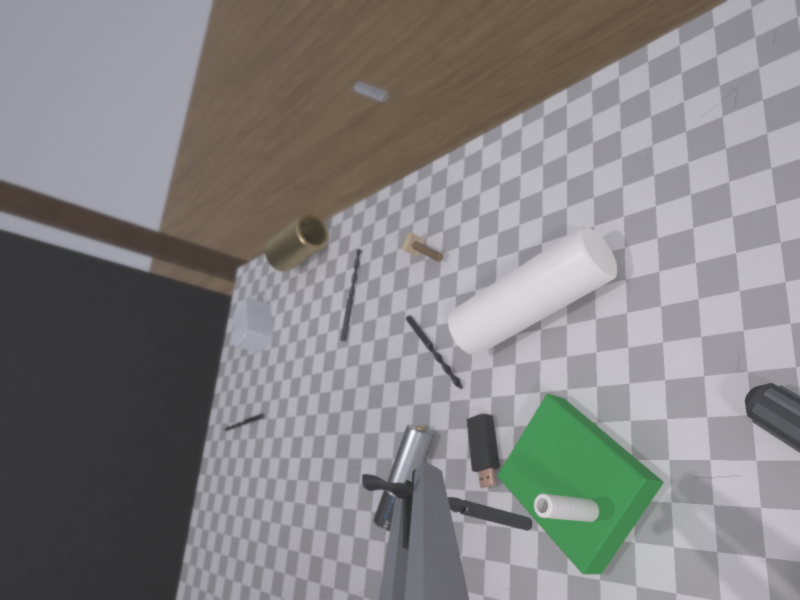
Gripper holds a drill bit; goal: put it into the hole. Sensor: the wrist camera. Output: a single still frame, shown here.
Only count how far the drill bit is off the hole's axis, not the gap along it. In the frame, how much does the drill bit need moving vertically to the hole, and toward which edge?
5.8 mm, toward the top edge

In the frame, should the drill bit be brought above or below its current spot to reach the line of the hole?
Above

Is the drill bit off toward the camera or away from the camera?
toward the camera

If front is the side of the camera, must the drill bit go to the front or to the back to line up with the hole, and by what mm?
To the back, 4.9 mm.

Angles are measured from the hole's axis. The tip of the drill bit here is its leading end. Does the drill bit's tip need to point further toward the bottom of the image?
No

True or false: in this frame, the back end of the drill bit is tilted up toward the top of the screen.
True
